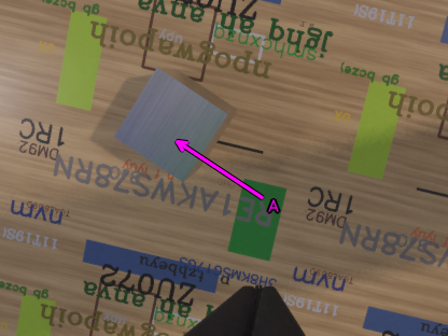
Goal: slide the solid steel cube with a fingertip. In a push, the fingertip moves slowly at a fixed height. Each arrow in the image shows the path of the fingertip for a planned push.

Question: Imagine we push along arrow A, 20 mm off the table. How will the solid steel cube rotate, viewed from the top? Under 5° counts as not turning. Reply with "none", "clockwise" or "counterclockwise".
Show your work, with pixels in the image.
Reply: The push goes from (261, 197) to (177, 141).
In the image, it goes mostly left.
The center of mass is at (180, 122).
The push's line passes below the center of mass.
Pushing left, below the center of mass, turns it clockwise.
Answer: clockwise
